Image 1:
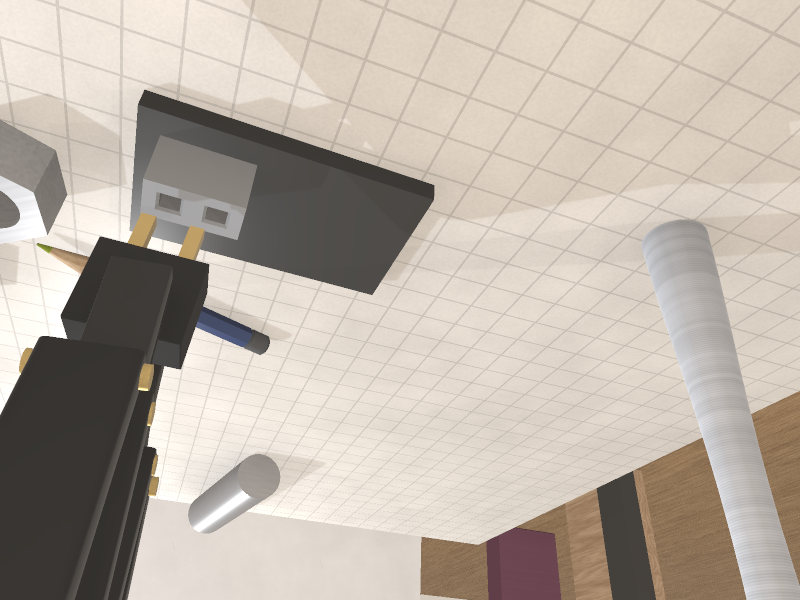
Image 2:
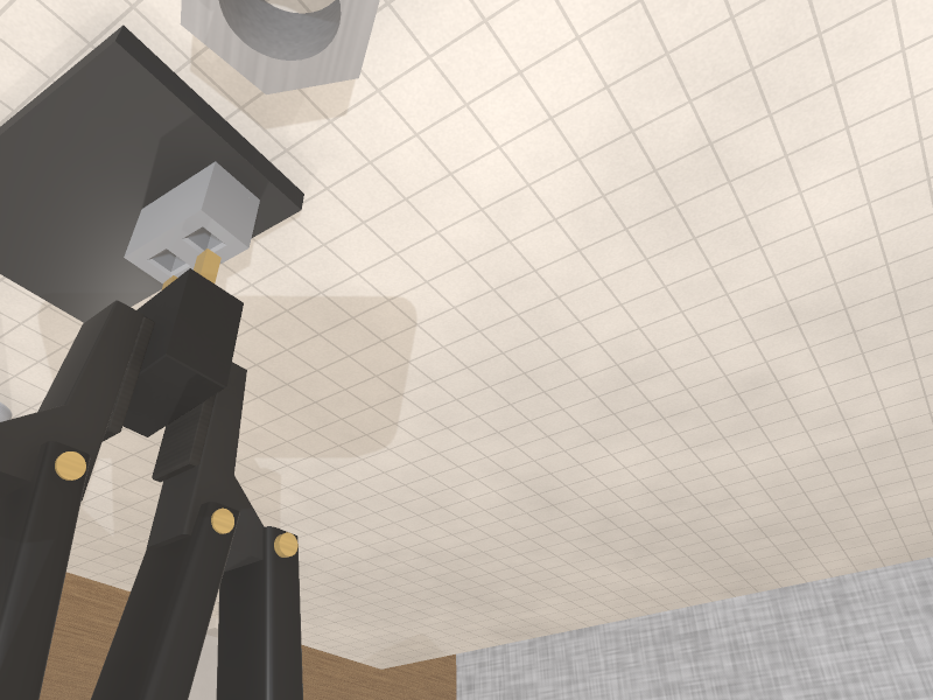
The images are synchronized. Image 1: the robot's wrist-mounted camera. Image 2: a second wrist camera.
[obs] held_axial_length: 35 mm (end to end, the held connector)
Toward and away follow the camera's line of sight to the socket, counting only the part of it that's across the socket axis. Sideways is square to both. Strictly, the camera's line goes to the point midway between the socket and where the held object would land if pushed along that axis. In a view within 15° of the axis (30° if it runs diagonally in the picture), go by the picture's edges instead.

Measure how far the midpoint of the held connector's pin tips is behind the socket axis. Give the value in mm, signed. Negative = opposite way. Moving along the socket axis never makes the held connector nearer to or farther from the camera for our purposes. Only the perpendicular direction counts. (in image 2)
-2.6
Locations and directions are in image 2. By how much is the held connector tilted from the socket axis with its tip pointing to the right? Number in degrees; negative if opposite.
0
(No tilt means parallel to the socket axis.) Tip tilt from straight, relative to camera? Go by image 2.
4° away from the camera.
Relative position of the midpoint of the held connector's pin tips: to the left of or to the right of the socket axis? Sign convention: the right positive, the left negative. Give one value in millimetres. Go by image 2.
+2.2
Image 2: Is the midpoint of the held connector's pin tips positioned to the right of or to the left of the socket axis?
Right
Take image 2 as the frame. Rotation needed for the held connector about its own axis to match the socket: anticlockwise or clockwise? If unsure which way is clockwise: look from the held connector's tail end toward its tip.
Clockwise
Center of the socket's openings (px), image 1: (192, 211)
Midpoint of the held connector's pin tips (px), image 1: (173, 225)
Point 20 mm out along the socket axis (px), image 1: (173, 271)
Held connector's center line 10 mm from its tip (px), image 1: (160, 255)
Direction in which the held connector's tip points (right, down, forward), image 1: [0.10, -0.82, 0.57]
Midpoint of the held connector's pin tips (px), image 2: (192, 270)
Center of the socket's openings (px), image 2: (186, 252)
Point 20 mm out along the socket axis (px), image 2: (165, 320)
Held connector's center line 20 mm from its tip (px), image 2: (173, 338)
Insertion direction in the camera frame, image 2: [-0.02, -0.80, 0.60]
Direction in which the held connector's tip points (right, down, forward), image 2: [-0.05, -0.76, 0.65]
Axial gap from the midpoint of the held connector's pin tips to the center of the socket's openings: 6.8 mm
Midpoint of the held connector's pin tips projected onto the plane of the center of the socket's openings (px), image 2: (198, 248)
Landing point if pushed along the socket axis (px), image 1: (179, 205)
